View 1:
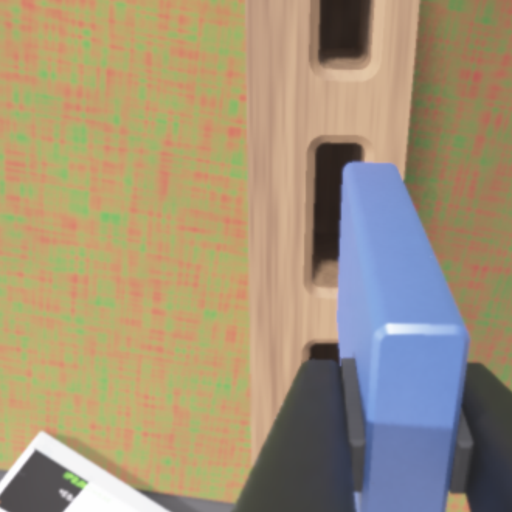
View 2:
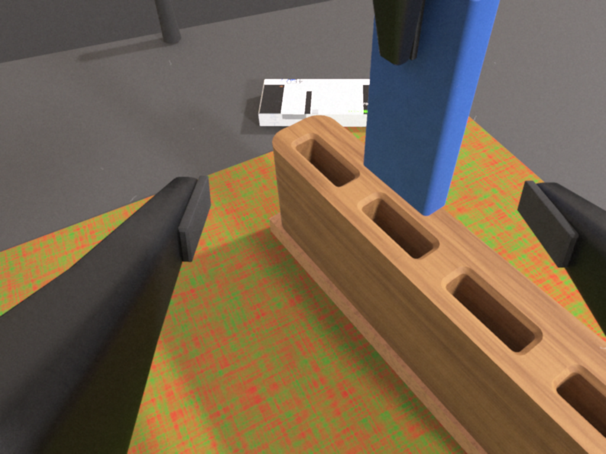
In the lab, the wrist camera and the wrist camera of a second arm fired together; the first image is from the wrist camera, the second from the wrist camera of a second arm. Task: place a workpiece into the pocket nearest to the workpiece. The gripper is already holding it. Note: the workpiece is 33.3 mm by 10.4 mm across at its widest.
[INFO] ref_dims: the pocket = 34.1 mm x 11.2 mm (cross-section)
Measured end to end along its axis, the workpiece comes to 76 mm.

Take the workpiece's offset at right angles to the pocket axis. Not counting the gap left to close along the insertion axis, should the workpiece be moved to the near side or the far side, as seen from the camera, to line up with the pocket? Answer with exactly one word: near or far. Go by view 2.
far
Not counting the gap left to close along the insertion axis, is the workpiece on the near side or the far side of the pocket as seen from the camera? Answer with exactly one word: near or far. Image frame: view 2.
near
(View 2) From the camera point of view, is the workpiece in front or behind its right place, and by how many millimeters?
In front, 5 mm
